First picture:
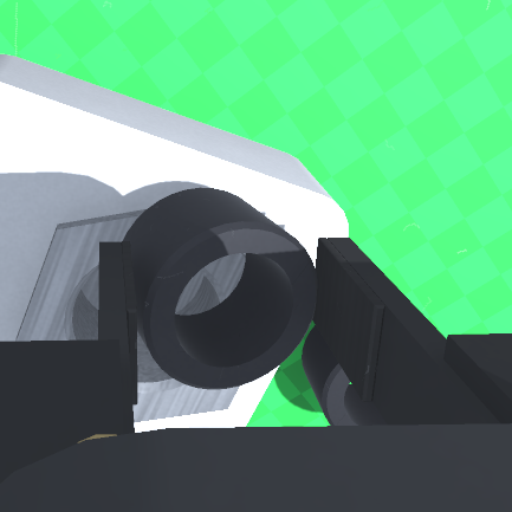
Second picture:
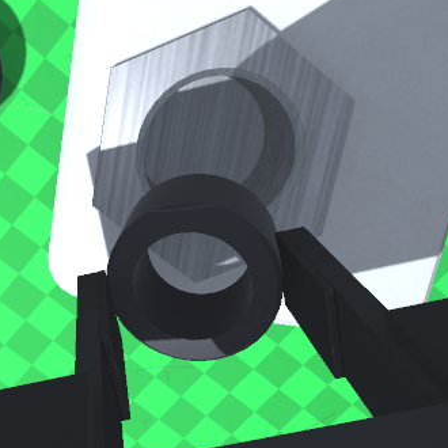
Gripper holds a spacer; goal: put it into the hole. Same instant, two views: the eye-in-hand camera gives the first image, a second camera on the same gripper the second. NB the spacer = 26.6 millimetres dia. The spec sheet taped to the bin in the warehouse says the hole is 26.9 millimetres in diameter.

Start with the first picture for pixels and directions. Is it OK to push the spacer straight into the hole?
No. Tilt the spacer's back end 14° left, pivoting on its leading end. Move the spacer 9.6 mm left and 12.6 mm away from the camera. Then push it straight in.
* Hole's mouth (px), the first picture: (147, 324)
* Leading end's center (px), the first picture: (193, 265)
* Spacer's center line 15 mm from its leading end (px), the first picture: (231, 307)
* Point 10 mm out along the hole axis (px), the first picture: (151, 356)
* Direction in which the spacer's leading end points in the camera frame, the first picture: [-0.22, -0.35, 0.91]
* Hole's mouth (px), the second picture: (220, 155)
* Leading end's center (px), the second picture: (198, 247)
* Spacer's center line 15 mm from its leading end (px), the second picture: (191, 284)
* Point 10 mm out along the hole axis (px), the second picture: (231, 164)
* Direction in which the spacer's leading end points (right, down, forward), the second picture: [0.24, -0.36, 0.90]
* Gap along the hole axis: 5.1 mm
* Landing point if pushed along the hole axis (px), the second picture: (194, 239)
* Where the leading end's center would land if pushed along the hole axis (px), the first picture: (190, 252)
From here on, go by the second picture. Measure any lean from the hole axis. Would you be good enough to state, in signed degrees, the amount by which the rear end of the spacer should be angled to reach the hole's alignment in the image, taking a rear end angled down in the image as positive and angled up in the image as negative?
-5°
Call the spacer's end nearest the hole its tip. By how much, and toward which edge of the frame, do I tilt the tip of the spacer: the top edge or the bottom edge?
5° toward the bottom edge
